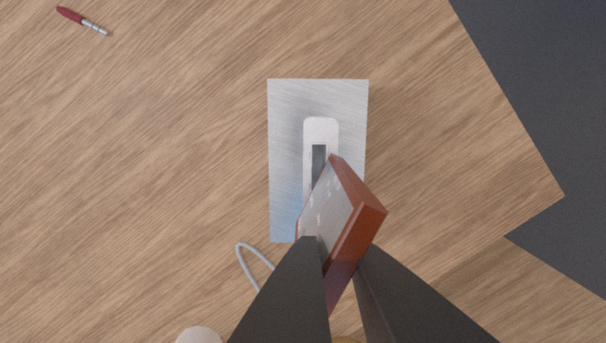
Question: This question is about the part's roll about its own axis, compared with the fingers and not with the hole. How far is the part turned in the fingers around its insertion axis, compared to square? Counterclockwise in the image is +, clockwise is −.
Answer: -25°
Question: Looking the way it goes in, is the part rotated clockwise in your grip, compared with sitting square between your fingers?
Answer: Yes
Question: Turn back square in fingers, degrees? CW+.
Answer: -25°
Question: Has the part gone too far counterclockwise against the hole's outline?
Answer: No
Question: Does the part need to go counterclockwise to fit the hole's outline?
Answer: Yes
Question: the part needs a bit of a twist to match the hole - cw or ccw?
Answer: ccw
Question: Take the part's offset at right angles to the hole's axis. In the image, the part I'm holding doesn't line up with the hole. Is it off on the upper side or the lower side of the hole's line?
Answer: lower
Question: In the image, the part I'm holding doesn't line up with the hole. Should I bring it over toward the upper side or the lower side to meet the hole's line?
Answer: upper
